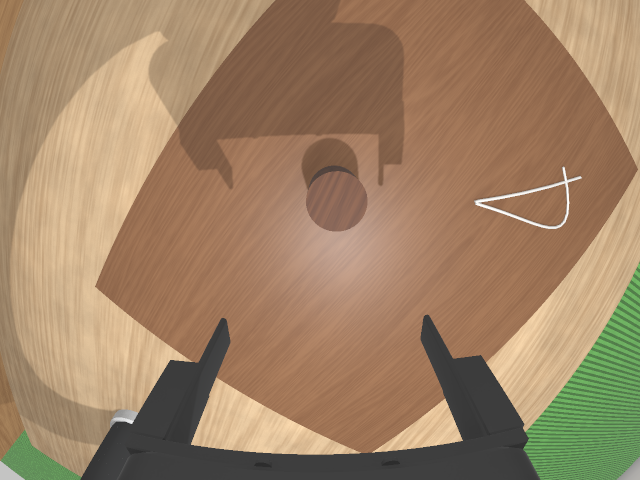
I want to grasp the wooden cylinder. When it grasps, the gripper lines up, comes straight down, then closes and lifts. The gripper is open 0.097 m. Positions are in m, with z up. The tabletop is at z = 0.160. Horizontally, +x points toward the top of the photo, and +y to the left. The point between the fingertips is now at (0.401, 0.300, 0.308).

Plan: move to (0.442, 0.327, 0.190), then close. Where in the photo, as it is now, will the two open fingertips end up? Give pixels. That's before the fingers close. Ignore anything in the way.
(230, 205) and (351, 202)

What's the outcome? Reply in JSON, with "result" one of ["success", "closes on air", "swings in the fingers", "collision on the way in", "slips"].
{"result": "collision on the way in"}
